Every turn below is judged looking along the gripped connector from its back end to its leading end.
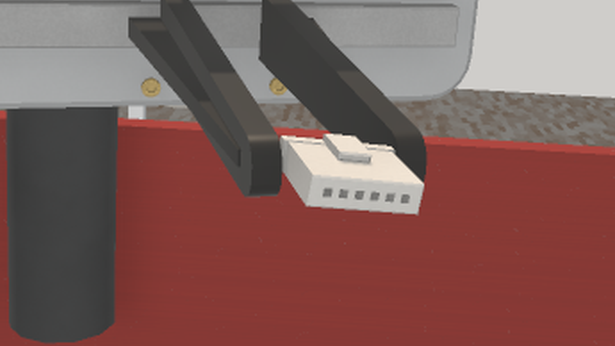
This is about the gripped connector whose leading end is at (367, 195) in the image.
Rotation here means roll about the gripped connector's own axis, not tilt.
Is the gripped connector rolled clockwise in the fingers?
No
